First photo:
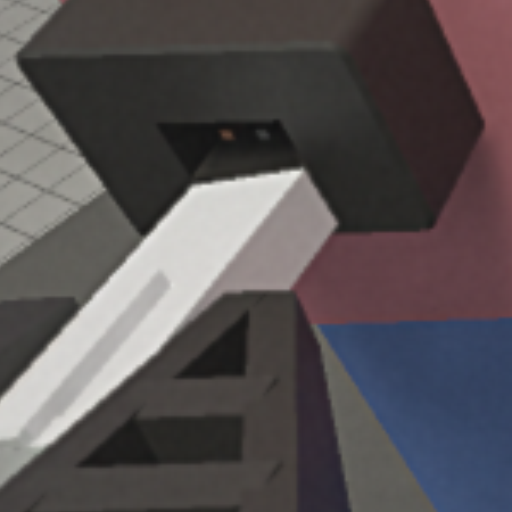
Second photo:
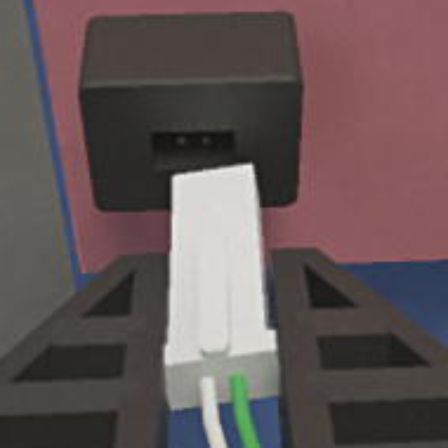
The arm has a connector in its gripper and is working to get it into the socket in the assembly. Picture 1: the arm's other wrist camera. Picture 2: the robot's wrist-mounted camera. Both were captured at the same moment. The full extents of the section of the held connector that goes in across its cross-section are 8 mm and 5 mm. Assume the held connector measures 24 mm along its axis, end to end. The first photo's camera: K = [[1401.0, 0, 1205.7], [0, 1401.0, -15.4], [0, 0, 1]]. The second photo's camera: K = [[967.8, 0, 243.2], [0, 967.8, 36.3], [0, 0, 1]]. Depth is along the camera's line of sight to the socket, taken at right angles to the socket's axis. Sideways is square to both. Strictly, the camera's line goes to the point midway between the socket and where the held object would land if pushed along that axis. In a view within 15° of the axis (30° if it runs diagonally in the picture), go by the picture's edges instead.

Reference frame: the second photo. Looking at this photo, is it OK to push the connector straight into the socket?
No. Tilt the connector's back end 8° further from the camera, pivoting on its tip. Twist it 8° clockwise, as seen from its back end. Shift the connector 2.3 mm to the left and 2.9 mm nearer to the camera. Then guide it straight in.
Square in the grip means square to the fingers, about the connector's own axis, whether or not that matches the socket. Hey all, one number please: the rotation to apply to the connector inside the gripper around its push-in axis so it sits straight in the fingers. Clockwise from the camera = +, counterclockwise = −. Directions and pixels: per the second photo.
8°
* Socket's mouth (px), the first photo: [234, 149]
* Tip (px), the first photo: [268, 202]
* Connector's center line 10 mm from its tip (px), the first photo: [186, 303]
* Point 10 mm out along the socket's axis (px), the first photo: [158, 260]
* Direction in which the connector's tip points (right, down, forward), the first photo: [-0.04, -0.52, 0.86]
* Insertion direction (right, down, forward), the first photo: [-0.04, -0.63, 0.78]
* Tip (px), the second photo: [217, 187]
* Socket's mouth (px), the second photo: [193, 150]
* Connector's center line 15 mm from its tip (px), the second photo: [220, 296]
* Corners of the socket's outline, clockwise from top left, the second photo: [150, 132], [235, 130], [235, 167], [153, 170]
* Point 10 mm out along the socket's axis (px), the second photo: [193, 226]
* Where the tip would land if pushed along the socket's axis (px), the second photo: [216, 169]
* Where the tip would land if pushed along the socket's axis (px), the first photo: [284, 177]
